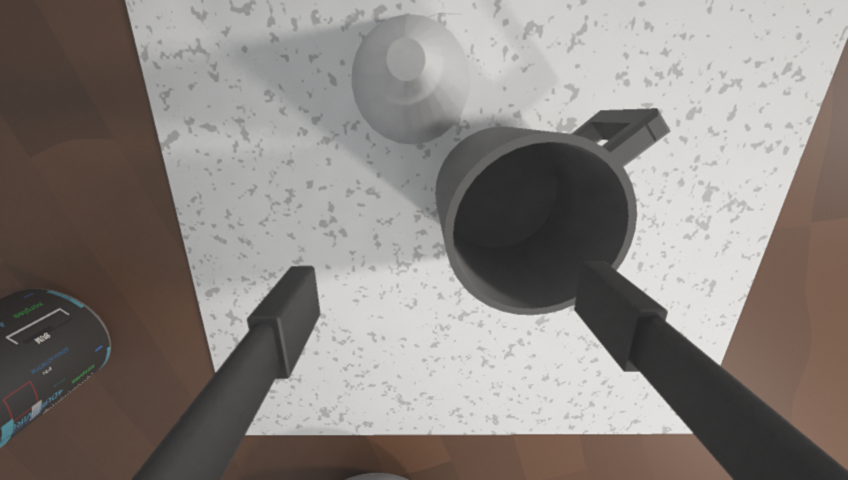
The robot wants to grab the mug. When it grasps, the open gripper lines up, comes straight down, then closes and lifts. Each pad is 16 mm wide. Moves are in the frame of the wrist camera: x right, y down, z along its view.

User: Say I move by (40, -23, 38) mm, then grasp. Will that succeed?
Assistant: Yes

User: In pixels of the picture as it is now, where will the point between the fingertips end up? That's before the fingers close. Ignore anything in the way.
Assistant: (530, 226)

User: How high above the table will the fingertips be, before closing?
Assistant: 67 mm
